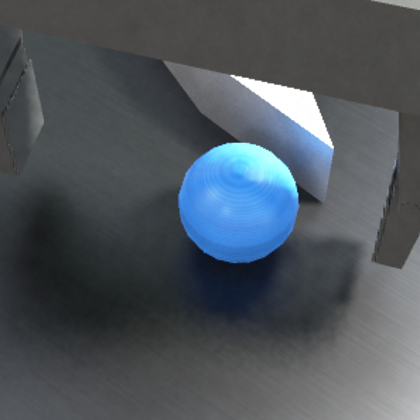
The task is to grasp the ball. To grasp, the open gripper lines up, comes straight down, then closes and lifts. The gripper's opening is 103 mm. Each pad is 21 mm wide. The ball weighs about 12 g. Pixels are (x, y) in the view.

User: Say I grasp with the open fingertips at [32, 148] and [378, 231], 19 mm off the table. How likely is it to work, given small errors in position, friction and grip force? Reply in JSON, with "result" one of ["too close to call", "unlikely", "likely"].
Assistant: {"result": "likely"}
